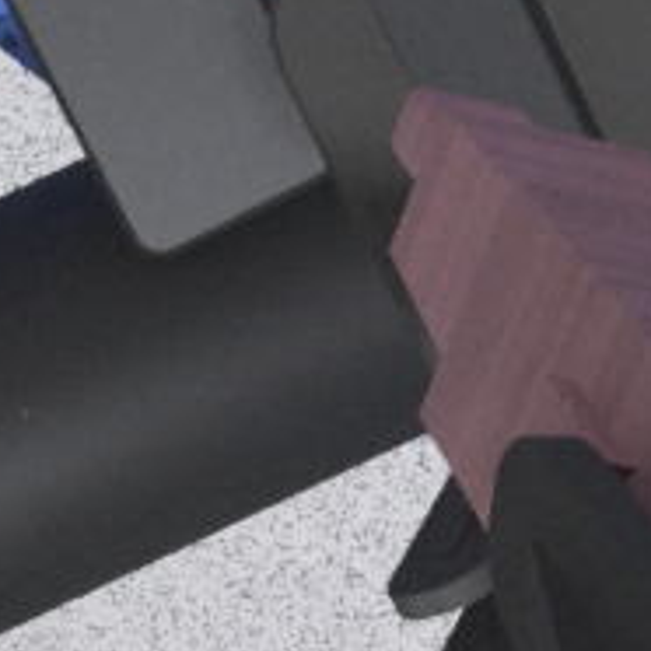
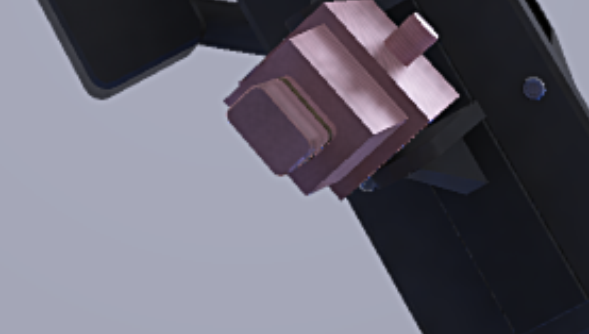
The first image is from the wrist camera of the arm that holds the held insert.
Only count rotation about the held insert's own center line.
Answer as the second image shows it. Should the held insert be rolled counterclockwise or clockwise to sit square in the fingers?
Clockwise
